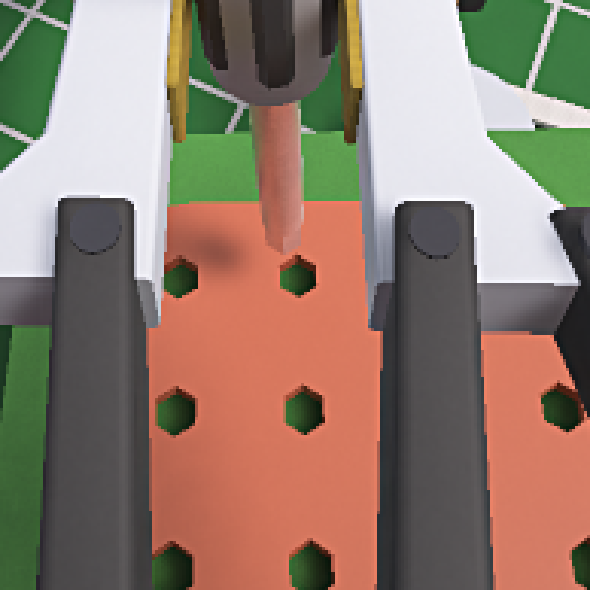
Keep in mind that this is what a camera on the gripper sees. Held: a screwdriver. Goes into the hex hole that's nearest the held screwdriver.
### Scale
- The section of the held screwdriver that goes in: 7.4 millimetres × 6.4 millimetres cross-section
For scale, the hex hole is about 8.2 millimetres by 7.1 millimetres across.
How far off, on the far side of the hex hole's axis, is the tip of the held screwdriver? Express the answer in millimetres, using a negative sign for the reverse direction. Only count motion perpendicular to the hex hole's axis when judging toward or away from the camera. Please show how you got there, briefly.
Lower end at [283, 235], hex hole at [297, 275]
Gap along the axis ≈ 18.4 mm
Pushed straight in, it lands at [282, 276]
Its miss has a component of 1.9 px to the near side
Scale that way ≈ 5.26 px/mm
Offset = 1.9 / 5.26 = 0.4 mm
Answer: -0.4
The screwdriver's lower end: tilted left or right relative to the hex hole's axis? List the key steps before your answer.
Lower end at [283, 235]
50 mm back along its center line: [275, 117]
If it were straight, that would be at [288, 91]
The difference has a component of 11.6 px left
At about 6.83 px/mm, that's 11.6 / 6.83 = 1.7 mm
Its tail end leans asin(1.7 / 50) = 2° that way, so its lower end points right
Answer: right
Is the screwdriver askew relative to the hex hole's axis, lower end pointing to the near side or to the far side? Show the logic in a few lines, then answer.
If it were straight, the screwdriver would be seen about 23° from end-on
It's seen about 19° from end-on
Its tail end leans 23 - 19 = 4° to the near side, so its lower end points to the far side
Answer: far side
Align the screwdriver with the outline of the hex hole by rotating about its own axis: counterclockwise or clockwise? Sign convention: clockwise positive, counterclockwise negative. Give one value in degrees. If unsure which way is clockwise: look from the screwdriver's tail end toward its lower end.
-1
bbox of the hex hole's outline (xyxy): [279, 255, 316, 296]
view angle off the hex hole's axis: 22 degrees
